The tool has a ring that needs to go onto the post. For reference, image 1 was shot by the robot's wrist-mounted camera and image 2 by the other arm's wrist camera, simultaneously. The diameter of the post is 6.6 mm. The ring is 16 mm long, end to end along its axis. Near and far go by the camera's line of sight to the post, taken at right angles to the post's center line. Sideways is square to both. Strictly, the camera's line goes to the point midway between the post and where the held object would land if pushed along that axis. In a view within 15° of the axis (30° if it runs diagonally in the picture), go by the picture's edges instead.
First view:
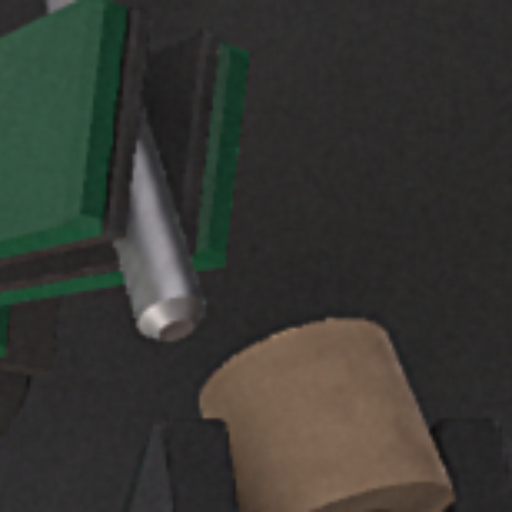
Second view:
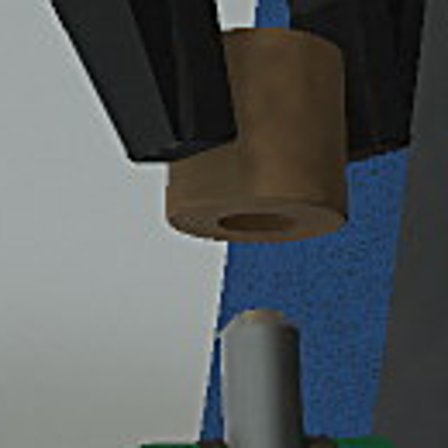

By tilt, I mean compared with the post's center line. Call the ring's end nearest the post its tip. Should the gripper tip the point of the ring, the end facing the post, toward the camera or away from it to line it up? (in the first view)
Away from it
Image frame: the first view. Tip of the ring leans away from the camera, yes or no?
No
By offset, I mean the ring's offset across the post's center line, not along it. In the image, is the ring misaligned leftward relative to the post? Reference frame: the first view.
No
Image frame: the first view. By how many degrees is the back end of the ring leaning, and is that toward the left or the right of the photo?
2°, toward the right.
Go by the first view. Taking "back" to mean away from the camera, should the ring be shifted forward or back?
back
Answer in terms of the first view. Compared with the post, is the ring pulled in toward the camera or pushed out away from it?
Pulled in
